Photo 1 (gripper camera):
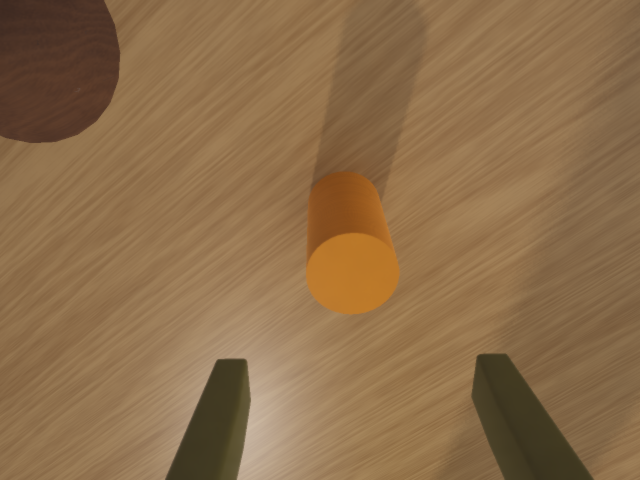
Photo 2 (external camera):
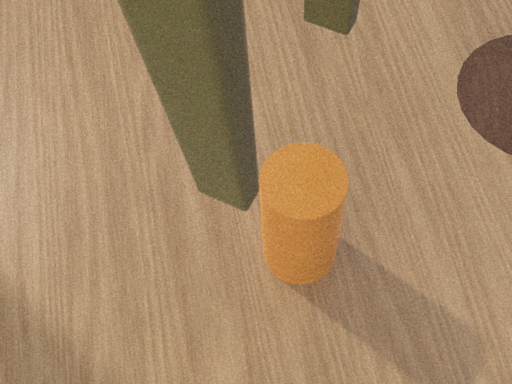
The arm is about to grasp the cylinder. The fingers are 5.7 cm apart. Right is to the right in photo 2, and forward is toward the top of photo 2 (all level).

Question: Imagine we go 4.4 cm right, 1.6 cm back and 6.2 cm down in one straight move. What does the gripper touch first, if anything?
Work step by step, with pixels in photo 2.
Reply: Path of the gripper's tip: [282, 98] to [409, 241]
Height above the table: 9.7 cm to 3.5 cm
Nothing is in the way.
Answer: Nothing
